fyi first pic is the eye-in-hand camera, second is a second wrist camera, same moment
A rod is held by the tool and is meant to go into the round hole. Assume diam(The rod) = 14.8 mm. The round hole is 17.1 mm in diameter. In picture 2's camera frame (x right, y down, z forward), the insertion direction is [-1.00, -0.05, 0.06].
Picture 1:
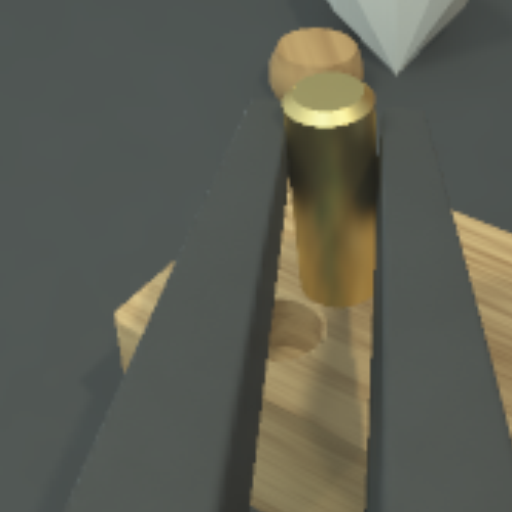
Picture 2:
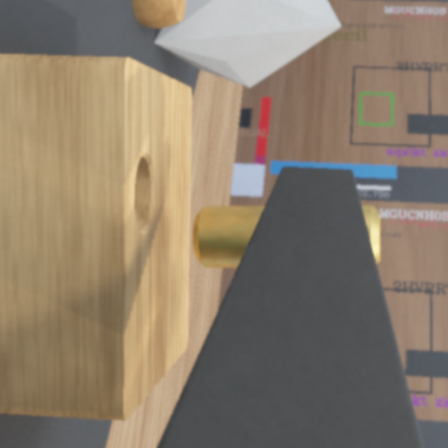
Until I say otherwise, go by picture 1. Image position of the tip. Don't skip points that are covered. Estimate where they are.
(340, 285)

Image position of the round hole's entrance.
(278, 326)

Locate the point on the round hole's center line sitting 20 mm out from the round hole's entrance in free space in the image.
(278, 247)

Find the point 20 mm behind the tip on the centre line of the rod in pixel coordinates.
(335, 202)

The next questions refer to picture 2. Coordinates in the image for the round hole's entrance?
(145, 193)

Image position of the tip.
(199, 237)

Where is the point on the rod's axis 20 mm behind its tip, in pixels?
(281, 236)

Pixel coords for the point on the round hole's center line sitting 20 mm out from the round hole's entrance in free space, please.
(231, 197)

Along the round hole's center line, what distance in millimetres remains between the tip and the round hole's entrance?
12 mm

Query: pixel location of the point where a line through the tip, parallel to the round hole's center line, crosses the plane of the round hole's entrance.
(151, 234)

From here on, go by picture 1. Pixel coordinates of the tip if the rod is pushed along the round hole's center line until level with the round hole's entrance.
(338, 330)

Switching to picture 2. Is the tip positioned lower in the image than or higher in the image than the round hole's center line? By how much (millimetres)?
10 mm lower

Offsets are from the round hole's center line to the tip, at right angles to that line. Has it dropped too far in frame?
Yes

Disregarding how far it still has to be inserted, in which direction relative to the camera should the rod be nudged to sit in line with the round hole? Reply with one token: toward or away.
toward

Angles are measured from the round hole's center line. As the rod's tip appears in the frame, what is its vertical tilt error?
Tip tilted down

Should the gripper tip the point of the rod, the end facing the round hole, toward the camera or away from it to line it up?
Toward the camera

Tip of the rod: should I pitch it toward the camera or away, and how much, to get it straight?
Toward, 4°

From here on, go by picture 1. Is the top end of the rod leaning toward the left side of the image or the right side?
Left side

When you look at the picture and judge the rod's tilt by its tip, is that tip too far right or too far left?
The tip is too far right.
